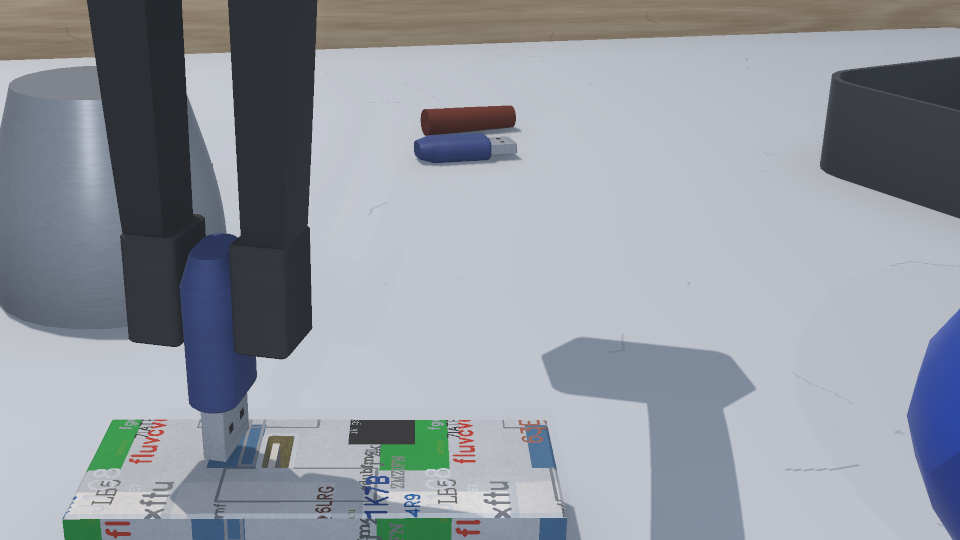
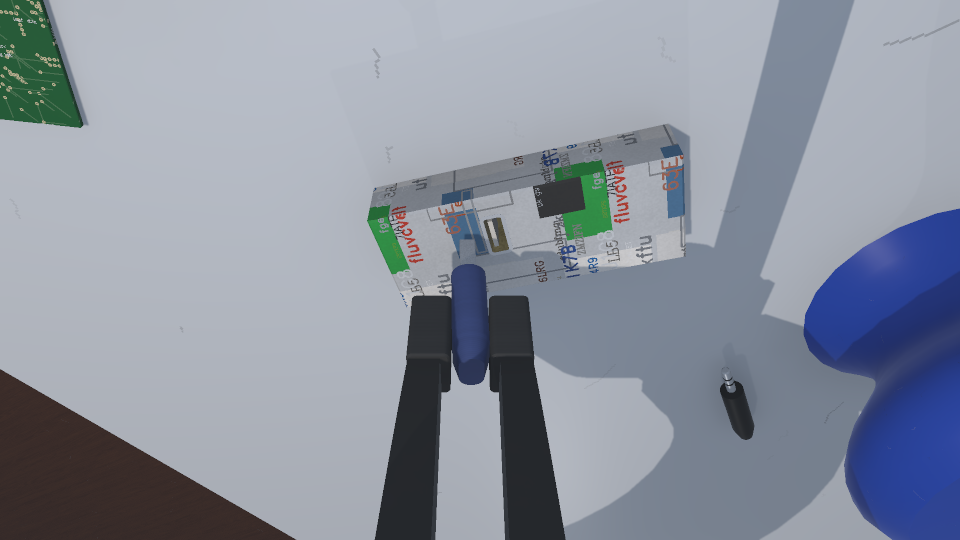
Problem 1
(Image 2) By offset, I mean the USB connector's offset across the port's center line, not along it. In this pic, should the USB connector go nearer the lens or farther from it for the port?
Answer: Nearer
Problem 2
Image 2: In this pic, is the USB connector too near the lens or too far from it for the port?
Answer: Too far
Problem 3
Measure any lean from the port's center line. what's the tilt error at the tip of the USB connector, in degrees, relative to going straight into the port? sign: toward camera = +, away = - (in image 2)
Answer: +5°
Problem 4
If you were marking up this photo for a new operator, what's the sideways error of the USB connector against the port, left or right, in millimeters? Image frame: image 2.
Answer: Left, 9 mm
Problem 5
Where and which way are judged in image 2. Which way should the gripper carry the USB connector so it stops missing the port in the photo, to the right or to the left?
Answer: It should carry it to the right.
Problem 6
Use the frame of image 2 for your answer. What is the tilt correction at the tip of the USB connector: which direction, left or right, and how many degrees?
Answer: Right, 2°
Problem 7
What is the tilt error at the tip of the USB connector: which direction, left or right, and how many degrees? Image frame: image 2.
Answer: Left, 2°
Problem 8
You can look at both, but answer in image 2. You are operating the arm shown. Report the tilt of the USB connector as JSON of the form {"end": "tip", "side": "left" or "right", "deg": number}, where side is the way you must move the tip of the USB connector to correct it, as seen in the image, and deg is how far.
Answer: {"end": "tip", "side": "right", "deg": 2}
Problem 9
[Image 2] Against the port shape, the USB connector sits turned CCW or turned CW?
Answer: CW
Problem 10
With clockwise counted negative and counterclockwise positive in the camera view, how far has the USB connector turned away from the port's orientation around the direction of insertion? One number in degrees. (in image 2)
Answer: -14°
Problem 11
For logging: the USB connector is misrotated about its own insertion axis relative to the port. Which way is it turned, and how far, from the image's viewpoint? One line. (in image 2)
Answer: clockwise 14 degrees
